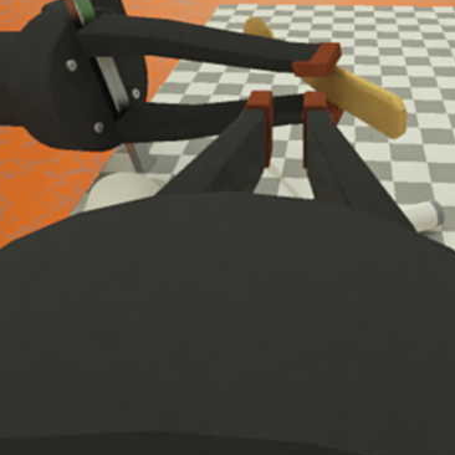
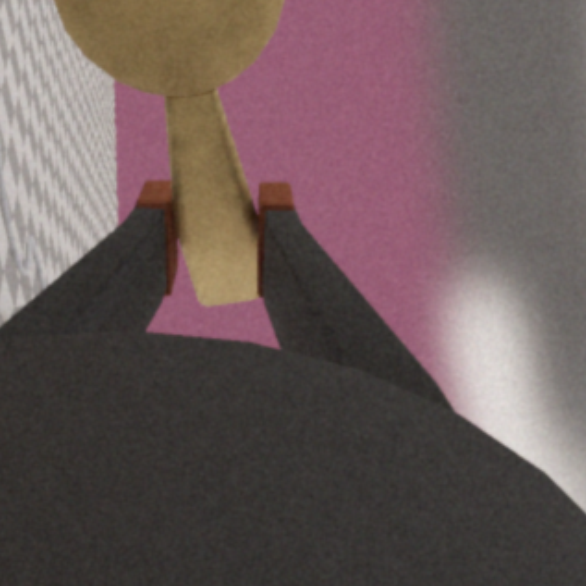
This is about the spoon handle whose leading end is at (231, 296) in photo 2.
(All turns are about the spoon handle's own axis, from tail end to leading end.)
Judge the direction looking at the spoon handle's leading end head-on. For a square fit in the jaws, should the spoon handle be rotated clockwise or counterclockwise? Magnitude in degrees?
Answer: 8.8 deg counterclockwise
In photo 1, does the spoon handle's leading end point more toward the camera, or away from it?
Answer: toward
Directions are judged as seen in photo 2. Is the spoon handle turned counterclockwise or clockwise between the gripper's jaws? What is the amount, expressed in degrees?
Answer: 8.8 deg counterclockwise
